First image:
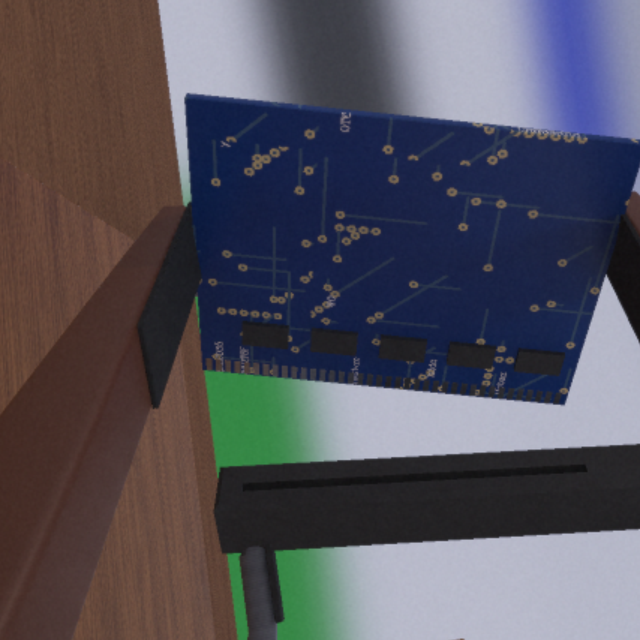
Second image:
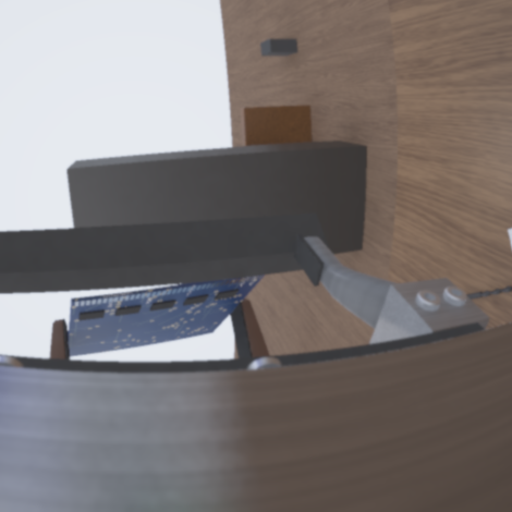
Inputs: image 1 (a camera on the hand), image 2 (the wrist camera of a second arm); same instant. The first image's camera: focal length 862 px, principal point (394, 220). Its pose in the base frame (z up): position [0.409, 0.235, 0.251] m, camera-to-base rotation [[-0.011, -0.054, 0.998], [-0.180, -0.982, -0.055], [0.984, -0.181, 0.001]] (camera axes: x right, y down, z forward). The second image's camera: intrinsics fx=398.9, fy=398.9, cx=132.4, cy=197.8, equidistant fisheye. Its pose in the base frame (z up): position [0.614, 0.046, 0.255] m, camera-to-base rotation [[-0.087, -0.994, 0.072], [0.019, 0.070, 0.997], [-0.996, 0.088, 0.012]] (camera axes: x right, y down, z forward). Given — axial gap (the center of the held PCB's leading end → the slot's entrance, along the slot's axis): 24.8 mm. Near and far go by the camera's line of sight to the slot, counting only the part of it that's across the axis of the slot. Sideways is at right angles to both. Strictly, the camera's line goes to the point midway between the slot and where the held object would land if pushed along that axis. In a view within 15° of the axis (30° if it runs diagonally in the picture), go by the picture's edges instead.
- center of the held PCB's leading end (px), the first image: (384, 385)
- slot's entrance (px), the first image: (415, 477)
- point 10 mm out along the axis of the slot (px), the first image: (415, 446)
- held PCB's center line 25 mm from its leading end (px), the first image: (394, 299)
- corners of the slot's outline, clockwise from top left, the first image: (246, 483), (580, 464), (582, 472), (245, 491)
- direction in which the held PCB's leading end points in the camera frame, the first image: [-0.09, 0.79, 0.60]
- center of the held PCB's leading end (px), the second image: (177, 286)
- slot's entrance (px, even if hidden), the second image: (173, 269)
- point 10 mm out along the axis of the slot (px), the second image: (168, 282)
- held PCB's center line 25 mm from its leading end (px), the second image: (161, 313)
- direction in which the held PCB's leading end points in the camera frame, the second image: [0.17, -0.63, -0.76]
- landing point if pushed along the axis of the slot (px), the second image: (191, 256)
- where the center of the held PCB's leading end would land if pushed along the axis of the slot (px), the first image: (386, 464)

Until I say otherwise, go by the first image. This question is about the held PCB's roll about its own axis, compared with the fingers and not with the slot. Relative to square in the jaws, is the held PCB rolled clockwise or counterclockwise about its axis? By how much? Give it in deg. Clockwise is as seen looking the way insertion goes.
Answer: 4.7° clockwise

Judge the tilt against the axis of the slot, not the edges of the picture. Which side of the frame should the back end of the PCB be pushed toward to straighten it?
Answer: Left

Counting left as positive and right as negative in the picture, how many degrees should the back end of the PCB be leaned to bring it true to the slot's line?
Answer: 5.9°

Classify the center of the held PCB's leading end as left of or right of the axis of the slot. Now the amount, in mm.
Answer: 6 mm left

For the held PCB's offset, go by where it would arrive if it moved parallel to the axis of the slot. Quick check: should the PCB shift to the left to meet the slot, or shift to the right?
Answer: It should shift to the right.

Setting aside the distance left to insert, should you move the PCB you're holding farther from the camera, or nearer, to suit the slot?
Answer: Nearer

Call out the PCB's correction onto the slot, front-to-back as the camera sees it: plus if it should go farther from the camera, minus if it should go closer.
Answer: -4 mm

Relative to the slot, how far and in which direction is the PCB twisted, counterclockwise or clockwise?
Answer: It's twisted 6.0° clockwise.

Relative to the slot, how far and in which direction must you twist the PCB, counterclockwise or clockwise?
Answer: Twist it 6.0° counterclockwise.

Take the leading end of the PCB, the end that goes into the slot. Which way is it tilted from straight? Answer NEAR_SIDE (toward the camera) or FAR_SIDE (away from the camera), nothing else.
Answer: FAR_SIDE

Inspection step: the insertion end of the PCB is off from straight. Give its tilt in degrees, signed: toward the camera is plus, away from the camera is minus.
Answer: -4.3°
